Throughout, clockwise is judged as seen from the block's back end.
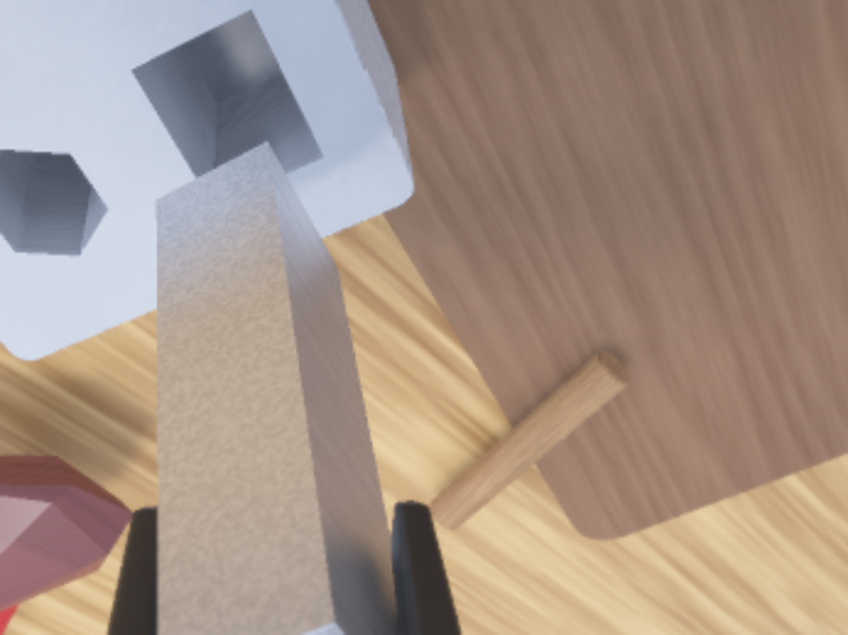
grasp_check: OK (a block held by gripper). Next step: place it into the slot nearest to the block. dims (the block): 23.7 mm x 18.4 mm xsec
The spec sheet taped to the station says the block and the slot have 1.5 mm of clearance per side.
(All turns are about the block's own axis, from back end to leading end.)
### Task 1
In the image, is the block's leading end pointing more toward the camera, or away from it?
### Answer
Away
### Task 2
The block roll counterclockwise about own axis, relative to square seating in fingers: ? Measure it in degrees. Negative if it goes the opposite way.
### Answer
26
